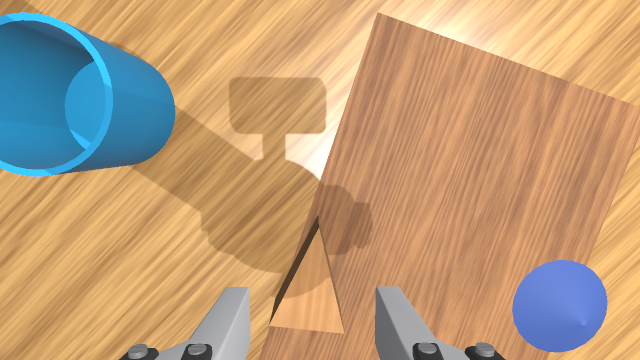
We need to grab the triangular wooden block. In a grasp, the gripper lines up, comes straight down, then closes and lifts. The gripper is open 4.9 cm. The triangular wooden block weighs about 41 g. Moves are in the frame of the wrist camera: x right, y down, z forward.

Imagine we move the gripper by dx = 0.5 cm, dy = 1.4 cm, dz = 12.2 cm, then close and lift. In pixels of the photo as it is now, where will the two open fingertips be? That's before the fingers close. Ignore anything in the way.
[288, 274] and [358, 274]

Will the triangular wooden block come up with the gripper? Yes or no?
No

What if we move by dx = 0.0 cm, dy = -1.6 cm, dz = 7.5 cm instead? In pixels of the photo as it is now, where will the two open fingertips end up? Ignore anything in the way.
[273, 242] and [356, 242]

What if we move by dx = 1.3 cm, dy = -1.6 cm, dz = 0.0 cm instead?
[284, 275] and [409, 274]

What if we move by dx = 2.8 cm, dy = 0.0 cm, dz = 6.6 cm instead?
[320, 274] and [407, 274]

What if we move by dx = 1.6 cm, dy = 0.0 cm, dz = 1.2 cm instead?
[292, 306] and [408, 305]

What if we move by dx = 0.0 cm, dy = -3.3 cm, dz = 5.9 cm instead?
[269, 217] and [359, 217]

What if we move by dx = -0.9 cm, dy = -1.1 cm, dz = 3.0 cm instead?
[241, 270] and [346, 270]

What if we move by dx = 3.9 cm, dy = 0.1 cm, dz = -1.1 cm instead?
[351, 330] and [485, 329]
